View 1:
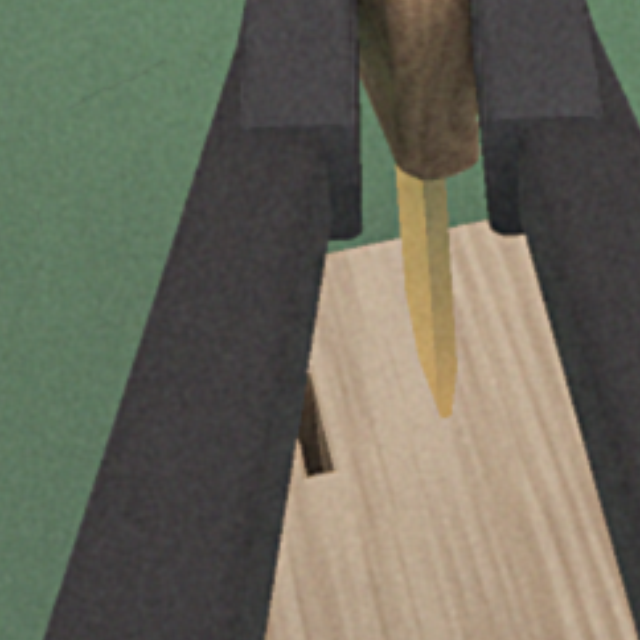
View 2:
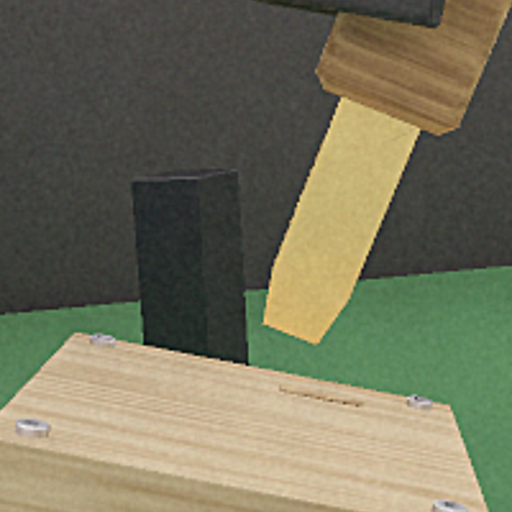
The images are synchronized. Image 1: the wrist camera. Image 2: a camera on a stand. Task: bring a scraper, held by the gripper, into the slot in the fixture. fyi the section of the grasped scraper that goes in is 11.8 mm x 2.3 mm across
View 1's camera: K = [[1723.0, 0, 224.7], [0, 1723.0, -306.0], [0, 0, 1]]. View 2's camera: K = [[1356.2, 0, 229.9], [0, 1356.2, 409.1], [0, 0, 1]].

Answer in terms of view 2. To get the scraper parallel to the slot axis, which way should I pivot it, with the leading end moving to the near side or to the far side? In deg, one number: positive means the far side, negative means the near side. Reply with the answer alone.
-2

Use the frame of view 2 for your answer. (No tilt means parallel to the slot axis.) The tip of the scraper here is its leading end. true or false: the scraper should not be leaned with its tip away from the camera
true

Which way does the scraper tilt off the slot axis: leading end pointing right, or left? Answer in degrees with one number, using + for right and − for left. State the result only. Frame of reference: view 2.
-11

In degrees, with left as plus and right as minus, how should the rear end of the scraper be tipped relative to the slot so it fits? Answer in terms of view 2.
+11°

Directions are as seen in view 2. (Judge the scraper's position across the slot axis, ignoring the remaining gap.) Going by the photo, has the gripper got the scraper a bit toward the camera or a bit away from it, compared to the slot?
A bit toward the camera, 13.4 mm.

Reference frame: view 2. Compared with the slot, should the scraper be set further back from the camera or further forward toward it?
Further back

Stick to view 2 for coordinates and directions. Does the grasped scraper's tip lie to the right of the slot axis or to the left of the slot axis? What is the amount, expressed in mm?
6.6 mm left

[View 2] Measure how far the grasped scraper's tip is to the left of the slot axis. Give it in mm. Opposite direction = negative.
6.6
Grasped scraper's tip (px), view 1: (434, 387)
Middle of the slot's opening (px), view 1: (308, 420)
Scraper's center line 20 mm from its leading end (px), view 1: (424, 238)
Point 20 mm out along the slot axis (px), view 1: (294, 309)
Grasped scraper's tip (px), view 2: (289, 333)
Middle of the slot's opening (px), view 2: (321, 396)
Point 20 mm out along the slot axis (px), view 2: (347, 273)
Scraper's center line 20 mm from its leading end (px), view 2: (342, 206)
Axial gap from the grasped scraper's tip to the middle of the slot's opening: 11.6 mm
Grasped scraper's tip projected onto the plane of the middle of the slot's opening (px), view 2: (275, 408)
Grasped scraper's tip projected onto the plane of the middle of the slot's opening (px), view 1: (438, 450)
